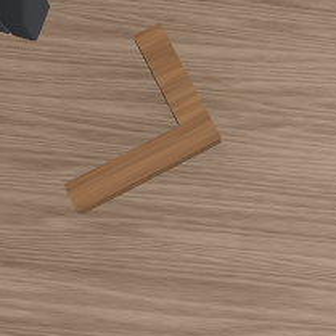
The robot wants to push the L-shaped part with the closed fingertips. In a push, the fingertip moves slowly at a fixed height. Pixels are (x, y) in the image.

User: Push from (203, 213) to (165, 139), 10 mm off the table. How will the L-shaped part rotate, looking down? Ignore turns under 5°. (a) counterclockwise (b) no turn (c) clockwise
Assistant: b
